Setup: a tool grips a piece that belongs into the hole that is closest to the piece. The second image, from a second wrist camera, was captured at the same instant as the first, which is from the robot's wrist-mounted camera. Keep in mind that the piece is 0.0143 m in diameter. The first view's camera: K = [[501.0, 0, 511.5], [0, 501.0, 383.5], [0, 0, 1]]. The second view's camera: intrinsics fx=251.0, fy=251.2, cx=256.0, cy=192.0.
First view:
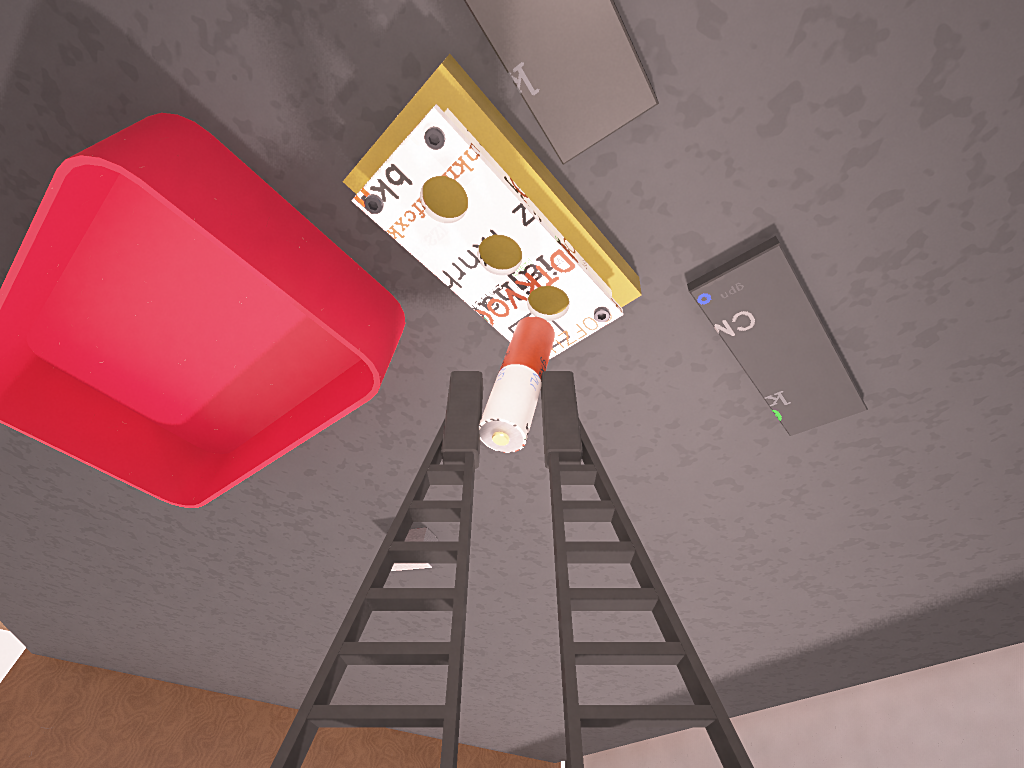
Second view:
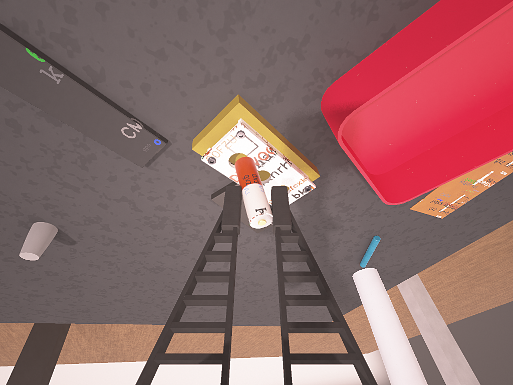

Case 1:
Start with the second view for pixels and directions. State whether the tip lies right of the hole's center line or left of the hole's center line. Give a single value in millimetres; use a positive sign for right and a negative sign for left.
3.9

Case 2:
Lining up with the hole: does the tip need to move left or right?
Left

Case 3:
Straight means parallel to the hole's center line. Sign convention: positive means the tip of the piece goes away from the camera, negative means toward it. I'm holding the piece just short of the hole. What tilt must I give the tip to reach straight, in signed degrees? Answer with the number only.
2

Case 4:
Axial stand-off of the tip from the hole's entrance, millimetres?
10.2 mm

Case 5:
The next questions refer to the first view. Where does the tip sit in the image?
[535, 332]

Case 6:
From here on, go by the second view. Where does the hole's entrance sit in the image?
[238, 161]

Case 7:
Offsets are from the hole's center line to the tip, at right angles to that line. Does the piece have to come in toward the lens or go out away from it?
out

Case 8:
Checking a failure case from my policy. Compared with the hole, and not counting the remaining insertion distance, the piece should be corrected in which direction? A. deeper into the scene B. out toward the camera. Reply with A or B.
A

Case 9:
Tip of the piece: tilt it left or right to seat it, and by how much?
Right by 7°

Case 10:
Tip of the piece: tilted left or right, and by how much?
Left by 7°

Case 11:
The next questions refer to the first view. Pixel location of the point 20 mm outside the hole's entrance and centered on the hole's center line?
[545, 338]

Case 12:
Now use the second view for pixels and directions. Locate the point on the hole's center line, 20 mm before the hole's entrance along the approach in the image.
[240, 179]

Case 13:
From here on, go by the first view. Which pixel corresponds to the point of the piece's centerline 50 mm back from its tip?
[501, 437]

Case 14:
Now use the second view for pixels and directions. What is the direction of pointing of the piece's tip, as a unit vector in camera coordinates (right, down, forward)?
[-0.23, -0.73, 0.65]

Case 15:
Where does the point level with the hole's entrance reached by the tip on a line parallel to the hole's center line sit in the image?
[243, 155]

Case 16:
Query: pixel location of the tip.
[244, 164]

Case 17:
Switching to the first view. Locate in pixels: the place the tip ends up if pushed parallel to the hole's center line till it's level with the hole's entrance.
[537, 315]

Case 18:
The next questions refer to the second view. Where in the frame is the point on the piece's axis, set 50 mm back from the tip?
[261, 221]

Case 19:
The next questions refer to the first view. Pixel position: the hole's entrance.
[548, 303]
